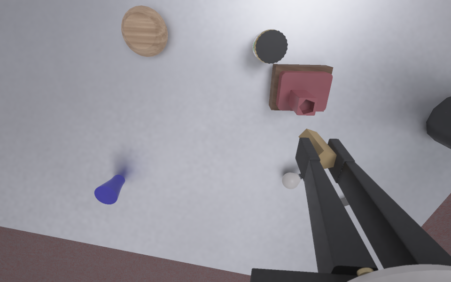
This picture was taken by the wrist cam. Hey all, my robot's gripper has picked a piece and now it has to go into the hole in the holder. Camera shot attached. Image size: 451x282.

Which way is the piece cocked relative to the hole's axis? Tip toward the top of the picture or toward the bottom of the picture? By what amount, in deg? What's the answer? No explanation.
0°
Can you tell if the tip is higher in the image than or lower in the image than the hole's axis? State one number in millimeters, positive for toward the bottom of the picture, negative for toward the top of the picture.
7.7
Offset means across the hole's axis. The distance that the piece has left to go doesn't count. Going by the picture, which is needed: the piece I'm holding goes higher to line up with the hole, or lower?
higher
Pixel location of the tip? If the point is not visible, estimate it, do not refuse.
(307, 136)
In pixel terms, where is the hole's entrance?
(307, 107)
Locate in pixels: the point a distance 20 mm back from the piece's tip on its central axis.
(315, 147)
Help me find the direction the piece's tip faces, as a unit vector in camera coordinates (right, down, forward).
[0.04, -0.43, 0.90]
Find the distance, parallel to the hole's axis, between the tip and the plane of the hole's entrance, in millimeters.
Hard to tell at this size: probably 54 to 80 mm. A closer look would help.
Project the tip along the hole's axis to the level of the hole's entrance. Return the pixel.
(290, 113)
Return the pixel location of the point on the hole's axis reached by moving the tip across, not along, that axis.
(329, 128)
